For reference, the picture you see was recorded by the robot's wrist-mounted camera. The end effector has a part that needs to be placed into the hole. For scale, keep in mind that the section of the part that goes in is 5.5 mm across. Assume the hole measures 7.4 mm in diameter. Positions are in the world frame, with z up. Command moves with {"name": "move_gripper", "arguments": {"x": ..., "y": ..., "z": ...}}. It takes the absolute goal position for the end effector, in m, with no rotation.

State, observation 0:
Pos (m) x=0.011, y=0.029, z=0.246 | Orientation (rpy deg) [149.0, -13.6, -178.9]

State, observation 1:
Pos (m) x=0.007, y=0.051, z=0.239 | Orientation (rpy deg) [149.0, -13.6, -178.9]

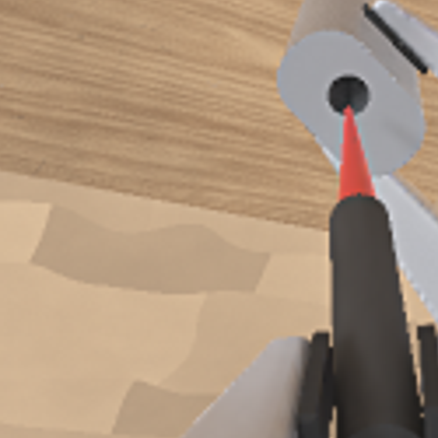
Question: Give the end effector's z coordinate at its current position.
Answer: 0.239
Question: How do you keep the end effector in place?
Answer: {"name": "move_gripper", "arguments": {"x": 0.007, "y": 0.051, "z": 0.239}}
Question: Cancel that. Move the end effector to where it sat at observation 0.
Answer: {"name": "move_gripper", "arguments": {"x": 0.011, "y": 0.029, "z": 0.246}}
